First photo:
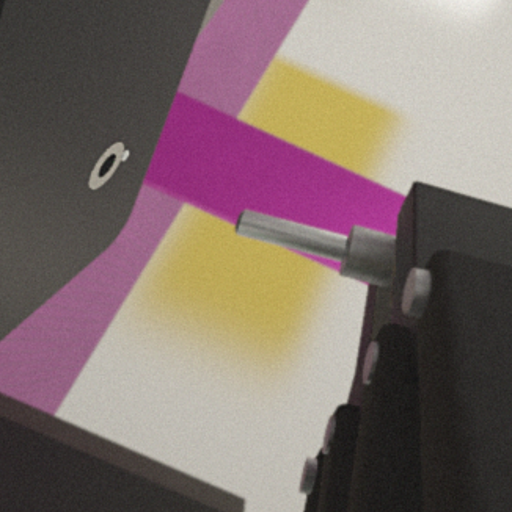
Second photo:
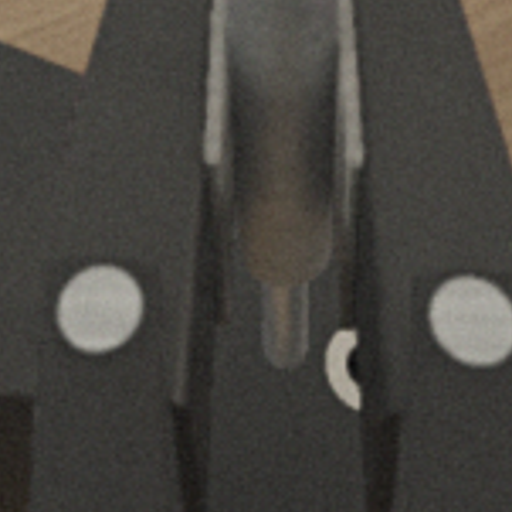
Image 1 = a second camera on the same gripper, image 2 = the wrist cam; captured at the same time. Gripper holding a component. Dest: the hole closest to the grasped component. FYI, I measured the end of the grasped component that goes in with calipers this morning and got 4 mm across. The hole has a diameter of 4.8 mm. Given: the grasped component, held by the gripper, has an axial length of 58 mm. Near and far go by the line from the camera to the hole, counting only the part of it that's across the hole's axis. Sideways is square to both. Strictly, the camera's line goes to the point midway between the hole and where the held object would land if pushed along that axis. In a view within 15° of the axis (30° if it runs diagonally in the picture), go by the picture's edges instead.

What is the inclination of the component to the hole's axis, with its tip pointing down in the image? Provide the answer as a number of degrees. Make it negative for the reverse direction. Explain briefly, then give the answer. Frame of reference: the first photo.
Tip at [237, 221]
20 mm back along its center line: [358, 253]
If it were straight, that would be at [352, 273]
The difference has a component of 20.9 px up in the image
At about 6.58 px/mm, that's 20.9 / 6.58 = 3.2 mm
Its rear end leans asin(3.2 / 20) = 9° that way, so its tip points down in the image
Answer: 9
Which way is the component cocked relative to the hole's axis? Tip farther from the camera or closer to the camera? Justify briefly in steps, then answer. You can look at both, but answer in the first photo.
If it were straight, the component would be seen about 83° from end-on
It's seen about 85° from end-on
Its rear end leans 85 - 83 = 2° farther from the camera, so its tip points closer to the camera
Answer: Closer
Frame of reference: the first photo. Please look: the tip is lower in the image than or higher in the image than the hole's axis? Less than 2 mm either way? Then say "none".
none
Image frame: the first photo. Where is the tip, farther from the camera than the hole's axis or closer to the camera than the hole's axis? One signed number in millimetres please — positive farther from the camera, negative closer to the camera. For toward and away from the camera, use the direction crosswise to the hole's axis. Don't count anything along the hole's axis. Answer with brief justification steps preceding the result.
The first photo: tip at [237, 221], hole at [106, 165]
The second photo: tip at [284, 350], hole at [366, 365]
Let g be the gap along the axis, d the offset away from the first photo's camera, and s the offset downward in the first photo
s ≈ -0.5 mm
In the first photo it looks 20.7 mm out along the axis: 0.94 g + 0.35 d = 20.7
In the second photo it looks -1.9 mm out along the axis: 0.32 g + 0.81 d - 0.5 s = -1.9
Solving: g = 27.0 mm, d = -13.3 mm
Answer: -13.3
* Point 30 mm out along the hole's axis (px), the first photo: [259, 234]
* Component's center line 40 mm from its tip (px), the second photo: [282, 71]
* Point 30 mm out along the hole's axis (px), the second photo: [399, 259]
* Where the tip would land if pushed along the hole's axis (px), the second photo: [270, 436]
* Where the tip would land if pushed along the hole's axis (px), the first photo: [79, 149]
